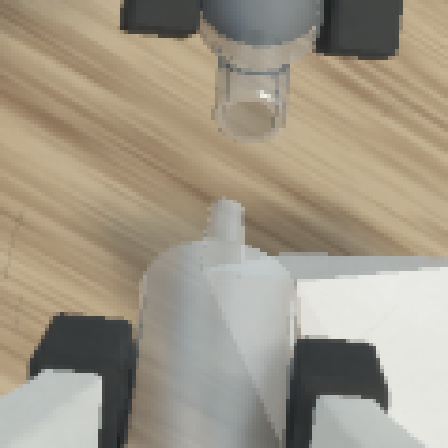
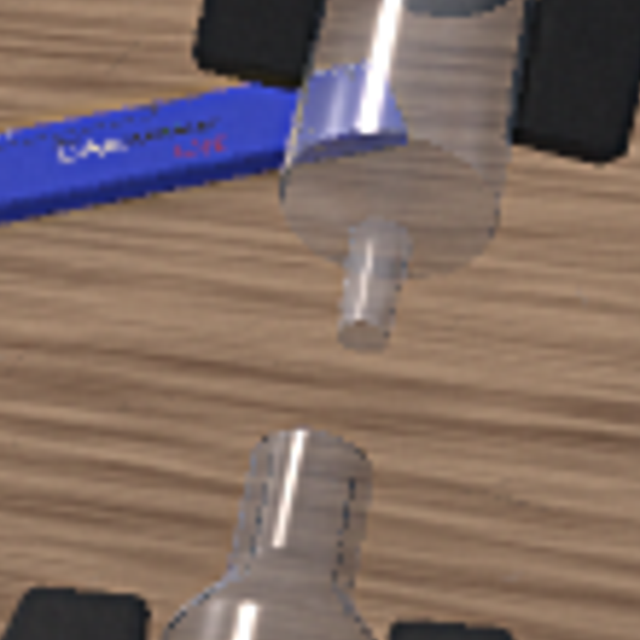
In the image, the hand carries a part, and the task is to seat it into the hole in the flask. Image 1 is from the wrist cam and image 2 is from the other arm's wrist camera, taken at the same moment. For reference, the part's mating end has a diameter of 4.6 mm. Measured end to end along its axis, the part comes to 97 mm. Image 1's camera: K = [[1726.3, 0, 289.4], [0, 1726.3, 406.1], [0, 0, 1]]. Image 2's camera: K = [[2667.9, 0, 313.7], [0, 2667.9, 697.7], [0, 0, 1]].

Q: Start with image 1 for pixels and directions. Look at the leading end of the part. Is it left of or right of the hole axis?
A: Left
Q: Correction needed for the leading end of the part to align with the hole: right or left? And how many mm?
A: Right, 2 mm
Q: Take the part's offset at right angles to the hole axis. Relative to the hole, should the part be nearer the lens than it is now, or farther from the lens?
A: Nearer
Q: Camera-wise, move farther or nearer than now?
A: Nearer
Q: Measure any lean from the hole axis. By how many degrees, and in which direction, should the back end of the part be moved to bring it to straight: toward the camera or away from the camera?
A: 2°, away from the camera
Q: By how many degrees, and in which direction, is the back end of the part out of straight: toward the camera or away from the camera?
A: 2°, toward the camera
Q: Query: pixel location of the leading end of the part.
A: (226, 210)
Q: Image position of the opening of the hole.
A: (249, 119)
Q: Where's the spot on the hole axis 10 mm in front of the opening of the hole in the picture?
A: (244, 184)
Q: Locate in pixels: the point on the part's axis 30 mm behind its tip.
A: (206, 426)
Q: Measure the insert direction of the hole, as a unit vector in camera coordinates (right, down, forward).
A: [0.05, -0.81, 0.58]
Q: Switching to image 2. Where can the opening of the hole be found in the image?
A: (313, 463)
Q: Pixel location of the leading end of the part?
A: (362, 337)
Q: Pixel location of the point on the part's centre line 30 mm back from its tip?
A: (422, 32)
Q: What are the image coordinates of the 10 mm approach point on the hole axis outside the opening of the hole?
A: (335, 352)
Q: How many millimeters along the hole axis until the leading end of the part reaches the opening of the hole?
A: 13 mm
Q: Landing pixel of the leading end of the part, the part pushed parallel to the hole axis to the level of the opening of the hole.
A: (335, 480)
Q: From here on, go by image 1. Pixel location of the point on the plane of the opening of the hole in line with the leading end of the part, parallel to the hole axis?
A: (233, 126)
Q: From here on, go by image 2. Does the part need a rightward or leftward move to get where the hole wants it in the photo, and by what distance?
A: Leftward, 2 mm
